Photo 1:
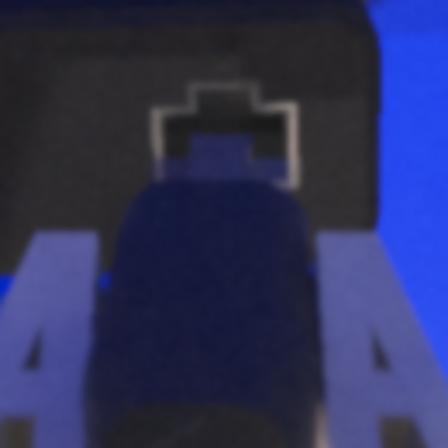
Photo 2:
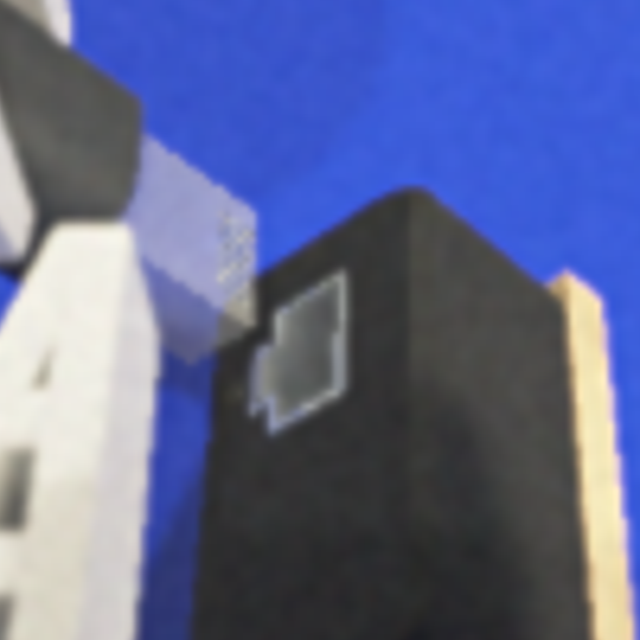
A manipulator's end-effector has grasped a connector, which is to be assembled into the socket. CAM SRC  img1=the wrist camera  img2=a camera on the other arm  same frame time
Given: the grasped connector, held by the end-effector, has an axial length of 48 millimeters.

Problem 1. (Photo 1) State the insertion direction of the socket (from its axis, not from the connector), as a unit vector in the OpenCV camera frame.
[-0.01, -0.41, 0.91]
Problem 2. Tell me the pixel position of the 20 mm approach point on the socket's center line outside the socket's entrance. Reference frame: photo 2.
(124, 221)
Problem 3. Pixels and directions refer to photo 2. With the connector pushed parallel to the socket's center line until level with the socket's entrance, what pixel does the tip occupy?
(314, 351)
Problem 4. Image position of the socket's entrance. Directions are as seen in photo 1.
(225, 148)
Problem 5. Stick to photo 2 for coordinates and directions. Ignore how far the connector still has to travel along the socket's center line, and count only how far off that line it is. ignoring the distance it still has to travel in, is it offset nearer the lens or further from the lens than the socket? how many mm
nearer the lens, 1 mm
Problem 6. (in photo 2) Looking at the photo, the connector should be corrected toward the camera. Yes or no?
No
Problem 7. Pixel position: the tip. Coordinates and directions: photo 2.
(226, 289)
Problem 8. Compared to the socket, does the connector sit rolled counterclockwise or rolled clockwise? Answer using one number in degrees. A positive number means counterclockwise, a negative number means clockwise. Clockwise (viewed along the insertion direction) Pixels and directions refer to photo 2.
-2
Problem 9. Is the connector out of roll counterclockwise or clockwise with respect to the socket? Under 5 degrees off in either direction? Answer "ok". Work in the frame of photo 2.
ok
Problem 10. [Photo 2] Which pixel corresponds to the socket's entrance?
(307, 350)
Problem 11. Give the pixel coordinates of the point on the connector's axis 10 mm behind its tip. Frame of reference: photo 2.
(131, 226)
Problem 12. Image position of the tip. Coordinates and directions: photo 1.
(221, 193)
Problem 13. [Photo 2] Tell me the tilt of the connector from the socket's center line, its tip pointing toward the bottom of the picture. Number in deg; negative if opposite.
-1
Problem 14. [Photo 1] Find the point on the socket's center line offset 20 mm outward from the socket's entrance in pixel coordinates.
(229, 226)
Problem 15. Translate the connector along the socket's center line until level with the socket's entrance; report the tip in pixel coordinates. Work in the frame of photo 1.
(220, 156)
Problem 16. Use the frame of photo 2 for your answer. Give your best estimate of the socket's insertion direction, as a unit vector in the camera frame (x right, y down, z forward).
[0.65, 0.50, 0.57]
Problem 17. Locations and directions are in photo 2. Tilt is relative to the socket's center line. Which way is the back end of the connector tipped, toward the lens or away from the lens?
Toward the lens
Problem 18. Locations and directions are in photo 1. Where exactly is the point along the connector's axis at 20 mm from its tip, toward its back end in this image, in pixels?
(212, 287)
